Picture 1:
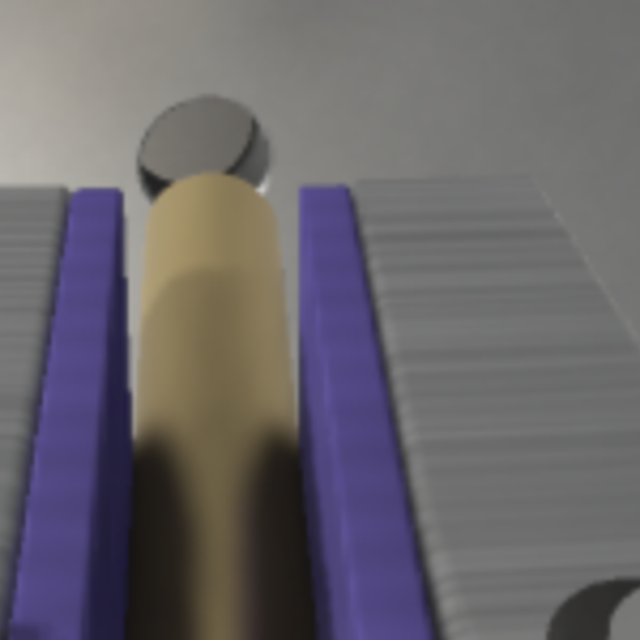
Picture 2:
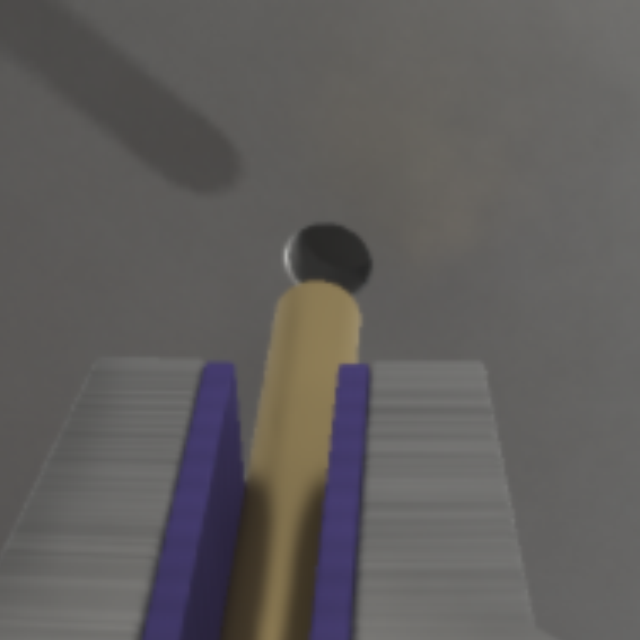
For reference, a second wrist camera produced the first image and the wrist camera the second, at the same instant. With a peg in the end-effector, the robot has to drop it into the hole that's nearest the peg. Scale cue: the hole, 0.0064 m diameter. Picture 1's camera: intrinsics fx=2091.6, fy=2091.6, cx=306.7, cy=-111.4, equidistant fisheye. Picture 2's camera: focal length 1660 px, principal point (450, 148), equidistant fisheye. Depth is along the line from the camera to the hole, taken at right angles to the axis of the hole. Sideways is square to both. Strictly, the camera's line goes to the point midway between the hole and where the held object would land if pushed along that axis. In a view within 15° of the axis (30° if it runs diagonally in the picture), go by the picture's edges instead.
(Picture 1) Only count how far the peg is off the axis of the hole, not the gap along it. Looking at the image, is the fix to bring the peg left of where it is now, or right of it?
The fix is to bring it right.

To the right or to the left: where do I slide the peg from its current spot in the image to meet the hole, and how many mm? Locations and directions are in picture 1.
To the right, 1 mm

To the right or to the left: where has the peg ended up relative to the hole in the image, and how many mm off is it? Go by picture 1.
To the left, 1 mm

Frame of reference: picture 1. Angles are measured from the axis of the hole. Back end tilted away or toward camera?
toward

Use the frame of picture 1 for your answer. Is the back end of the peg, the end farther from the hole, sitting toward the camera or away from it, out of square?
Toward the camera

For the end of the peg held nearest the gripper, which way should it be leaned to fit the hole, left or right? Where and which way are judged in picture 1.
right

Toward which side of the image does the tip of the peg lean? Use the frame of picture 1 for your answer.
Right
